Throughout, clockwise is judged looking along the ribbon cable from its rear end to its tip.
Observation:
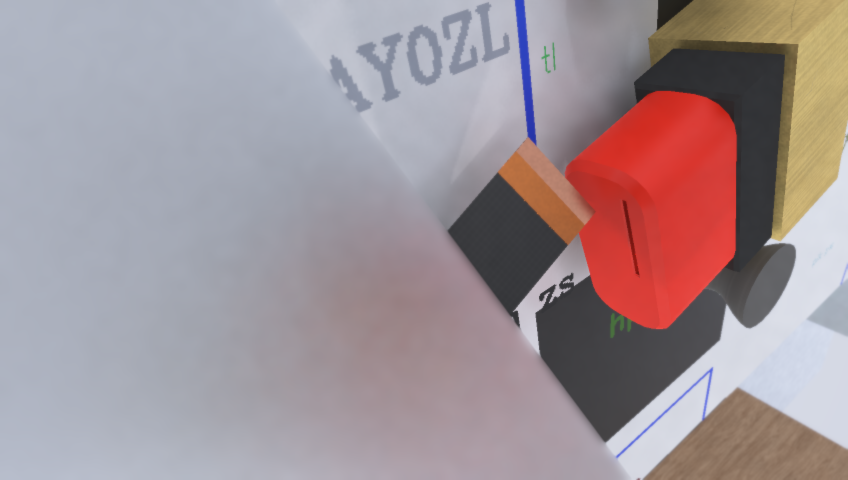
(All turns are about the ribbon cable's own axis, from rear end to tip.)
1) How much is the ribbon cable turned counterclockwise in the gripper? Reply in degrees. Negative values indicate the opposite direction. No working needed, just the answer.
-4
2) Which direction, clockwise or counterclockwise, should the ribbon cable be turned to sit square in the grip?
counterclockwise
